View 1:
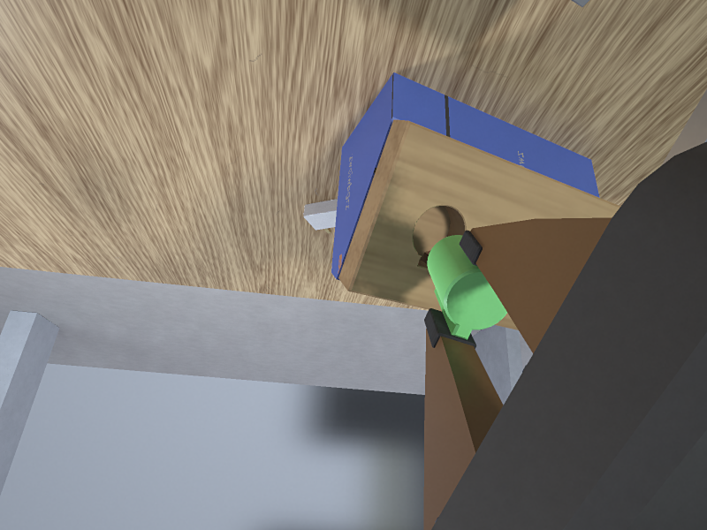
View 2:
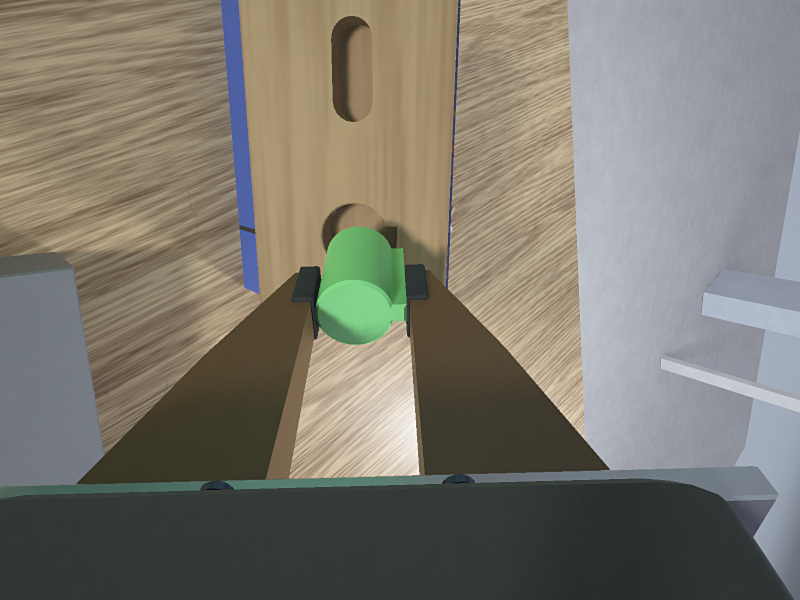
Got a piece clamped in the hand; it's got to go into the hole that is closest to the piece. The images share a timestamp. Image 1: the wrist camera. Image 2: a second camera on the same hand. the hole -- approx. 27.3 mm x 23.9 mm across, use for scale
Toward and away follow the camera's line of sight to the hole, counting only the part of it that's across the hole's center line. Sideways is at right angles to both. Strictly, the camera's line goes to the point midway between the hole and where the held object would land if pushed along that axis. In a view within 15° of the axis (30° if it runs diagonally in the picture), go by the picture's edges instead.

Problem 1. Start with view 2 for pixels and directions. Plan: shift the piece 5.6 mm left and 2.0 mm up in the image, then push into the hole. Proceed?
No. Tilt the piece's tail end 7° left and 15° up in the image, pivoting on its leading end. Then make that move, and guide it straight in.
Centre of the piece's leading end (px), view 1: [454, 260]
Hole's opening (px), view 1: [439, 234]
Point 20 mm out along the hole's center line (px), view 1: [464, 247]
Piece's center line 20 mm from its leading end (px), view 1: [467, 282]
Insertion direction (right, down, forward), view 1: [-0.28, -0.32, 0.90]
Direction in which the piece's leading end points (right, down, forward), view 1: [0.00, -0.37, 0.93]
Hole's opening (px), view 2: [354, 237]
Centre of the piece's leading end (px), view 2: [359, 255]
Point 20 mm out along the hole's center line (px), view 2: [342, 248]
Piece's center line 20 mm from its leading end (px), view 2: [357, 287]
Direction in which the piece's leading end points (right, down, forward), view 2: [-0.03, -0.53, 0.84]
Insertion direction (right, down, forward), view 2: [0.10, -0.30, 0.95]
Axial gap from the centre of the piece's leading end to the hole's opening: 20.4 mm
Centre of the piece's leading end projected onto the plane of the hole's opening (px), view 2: [369, 243]
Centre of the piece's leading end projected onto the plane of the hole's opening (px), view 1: [431, 245]

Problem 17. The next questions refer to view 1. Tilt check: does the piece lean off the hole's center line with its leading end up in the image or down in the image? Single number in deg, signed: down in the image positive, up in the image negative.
-10

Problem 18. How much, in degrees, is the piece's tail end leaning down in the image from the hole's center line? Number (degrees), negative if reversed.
10
